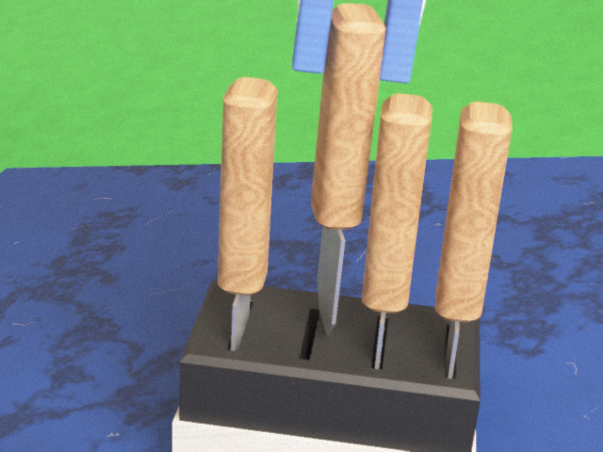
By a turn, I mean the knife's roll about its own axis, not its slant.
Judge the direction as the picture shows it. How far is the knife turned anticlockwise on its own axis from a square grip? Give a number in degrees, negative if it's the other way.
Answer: 9
